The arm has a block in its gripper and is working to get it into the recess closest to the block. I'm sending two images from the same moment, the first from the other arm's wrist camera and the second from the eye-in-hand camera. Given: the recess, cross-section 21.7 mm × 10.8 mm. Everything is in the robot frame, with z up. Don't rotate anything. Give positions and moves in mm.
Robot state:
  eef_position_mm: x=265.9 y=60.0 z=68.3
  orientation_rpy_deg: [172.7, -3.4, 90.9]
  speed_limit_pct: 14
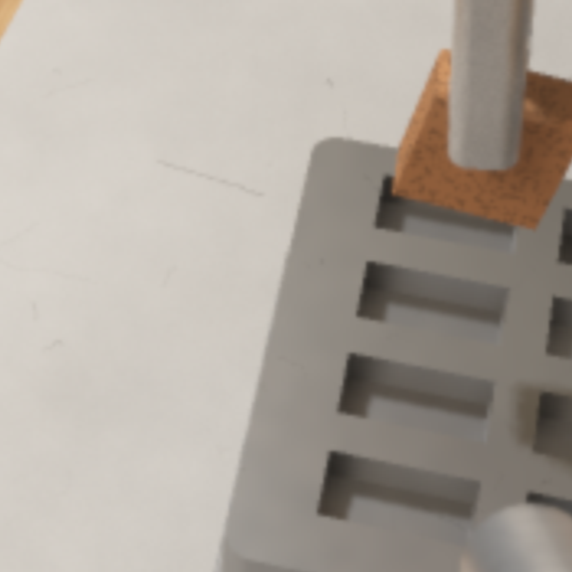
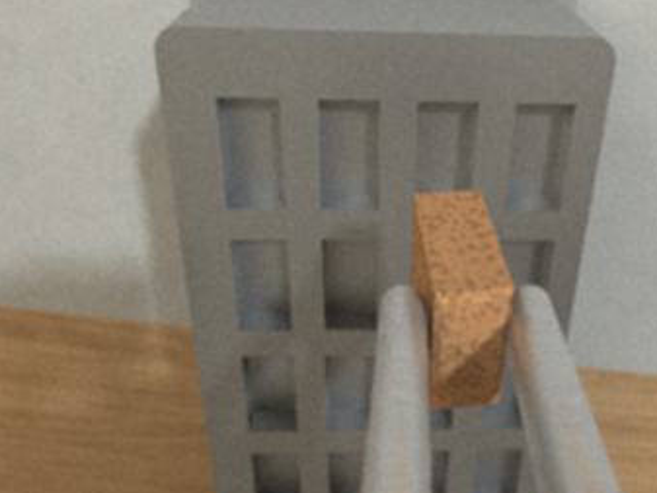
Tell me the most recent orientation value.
[172.7, -3.4, 90.9]
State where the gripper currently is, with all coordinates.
x=265.9 y=60.0 z=68.3
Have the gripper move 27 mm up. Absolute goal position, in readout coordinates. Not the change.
x=265.9 y=60.0 z=95.3
